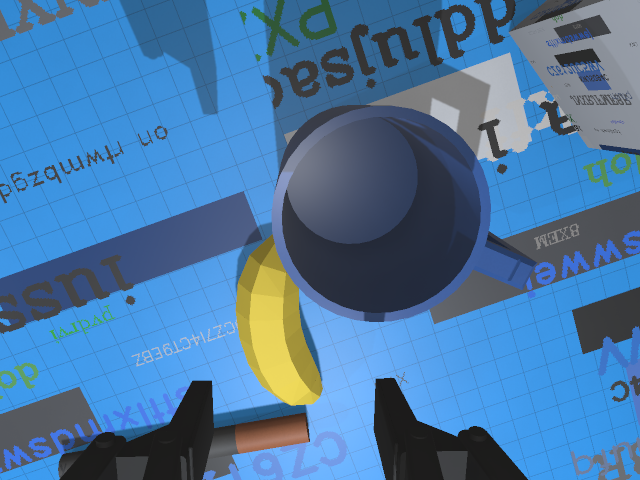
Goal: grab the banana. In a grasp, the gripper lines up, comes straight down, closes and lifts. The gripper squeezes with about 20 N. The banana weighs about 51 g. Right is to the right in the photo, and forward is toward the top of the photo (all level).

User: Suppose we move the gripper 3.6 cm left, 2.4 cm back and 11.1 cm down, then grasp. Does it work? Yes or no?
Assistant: No

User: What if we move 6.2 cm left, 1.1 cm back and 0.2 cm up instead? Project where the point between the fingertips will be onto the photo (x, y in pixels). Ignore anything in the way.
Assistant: (97, 445)

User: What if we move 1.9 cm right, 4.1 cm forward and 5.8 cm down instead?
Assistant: (341, 235)

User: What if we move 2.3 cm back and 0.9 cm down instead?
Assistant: (295, 452)

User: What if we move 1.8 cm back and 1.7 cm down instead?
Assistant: (295, 426)

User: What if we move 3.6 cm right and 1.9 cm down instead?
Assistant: (397, 373)

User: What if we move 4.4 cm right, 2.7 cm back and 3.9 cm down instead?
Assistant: (405, 412)
